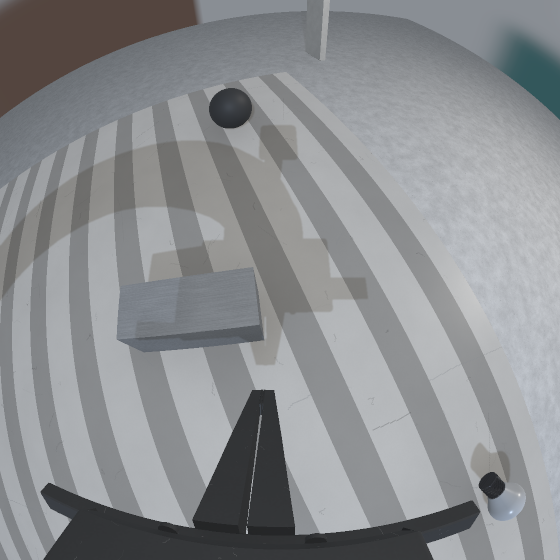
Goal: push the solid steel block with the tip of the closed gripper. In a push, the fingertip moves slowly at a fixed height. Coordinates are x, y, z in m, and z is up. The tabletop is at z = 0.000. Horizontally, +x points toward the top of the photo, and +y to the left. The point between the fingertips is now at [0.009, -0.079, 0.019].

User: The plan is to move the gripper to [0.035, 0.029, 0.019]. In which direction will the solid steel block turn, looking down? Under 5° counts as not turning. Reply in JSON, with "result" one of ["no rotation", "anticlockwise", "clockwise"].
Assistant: {"result": "no rotation"}

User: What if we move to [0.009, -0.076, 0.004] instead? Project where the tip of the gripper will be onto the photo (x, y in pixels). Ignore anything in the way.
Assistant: [260, 395]

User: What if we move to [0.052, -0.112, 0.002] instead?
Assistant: [321, 322]
